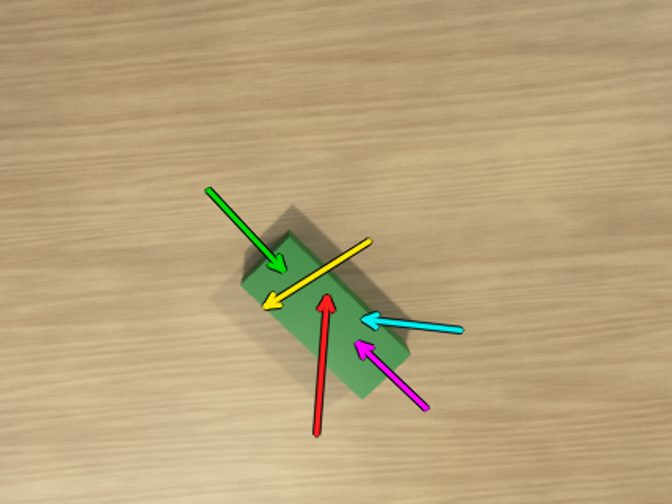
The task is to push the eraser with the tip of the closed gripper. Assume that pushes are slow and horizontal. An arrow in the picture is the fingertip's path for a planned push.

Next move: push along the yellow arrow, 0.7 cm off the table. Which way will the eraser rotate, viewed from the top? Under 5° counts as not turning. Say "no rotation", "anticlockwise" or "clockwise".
anticlockwise
